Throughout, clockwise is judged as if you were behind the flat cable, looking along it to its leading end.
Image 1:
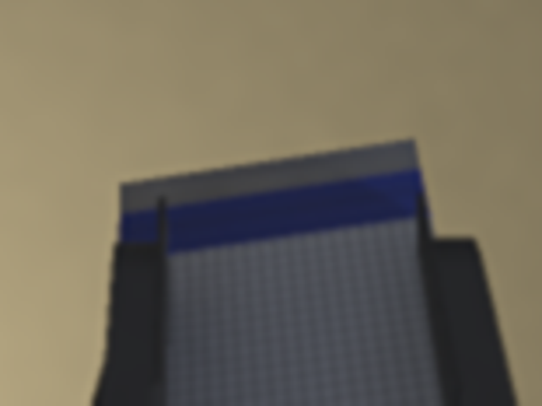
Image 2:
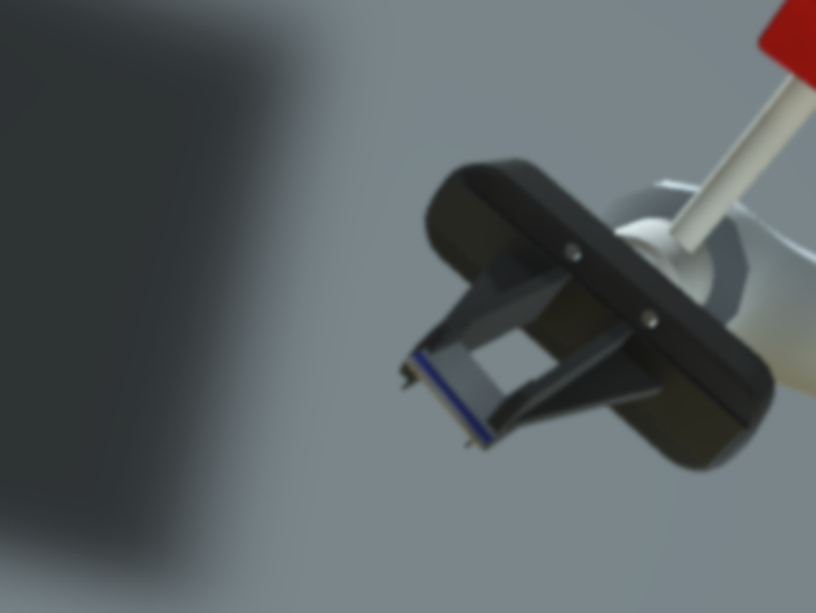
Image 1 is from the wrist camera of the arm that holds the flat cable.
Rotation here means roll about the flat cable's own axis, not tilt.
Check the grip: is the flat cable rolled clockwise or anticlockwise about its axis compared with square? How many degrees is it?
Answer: Anticlockwise, 8.7 degrees
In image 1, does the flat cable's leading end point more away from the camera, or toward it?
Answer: Away
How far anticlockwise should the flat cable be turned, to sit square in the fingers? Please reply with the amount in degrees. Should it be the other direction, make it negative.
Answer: -8.7
